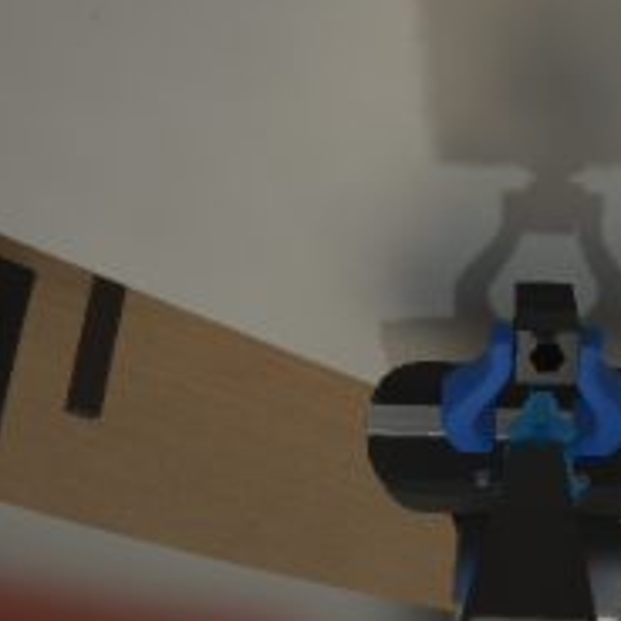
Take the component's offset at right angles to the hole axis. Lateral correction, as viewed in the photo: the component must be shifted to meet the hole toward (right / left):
Right
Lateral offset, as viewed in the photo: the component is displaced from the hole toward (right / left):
Left
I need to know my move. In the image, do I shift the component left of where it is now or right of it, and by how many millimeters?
Right of it, 2.4 mm
